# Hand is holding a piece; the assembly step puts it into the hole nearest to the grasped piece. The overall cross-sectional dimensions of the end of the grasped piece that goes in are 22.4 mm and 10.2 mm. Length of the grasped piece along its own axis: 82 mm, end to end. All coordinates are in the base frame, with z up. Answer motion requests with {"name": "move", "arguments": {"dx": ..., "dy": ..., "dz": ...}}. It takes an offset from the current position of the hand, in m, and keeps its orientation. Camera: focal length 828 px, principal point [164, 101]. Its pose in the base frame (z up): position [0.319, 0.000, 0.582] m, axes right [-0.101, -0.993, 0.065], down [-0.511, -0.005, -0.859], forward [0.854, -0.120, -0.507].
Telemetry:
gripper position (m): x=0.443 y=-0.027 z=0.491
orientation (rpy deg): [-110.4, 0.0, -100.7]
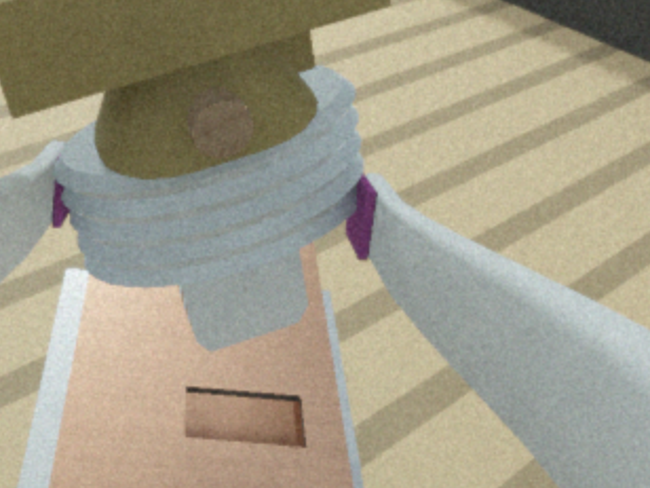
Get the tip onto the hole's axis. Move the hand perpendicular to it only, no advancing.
{"name": "move", "arguments": {"dx": 0.001, "dy": -0.003, "dz": 0.000}}
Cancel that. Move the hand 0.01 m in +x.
{"name": "move", "arguments": {"dx": 0.010, "dy": 0.000, "dz": 0.000}}
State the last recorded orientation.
[-110.4, 0.0, -100.7]
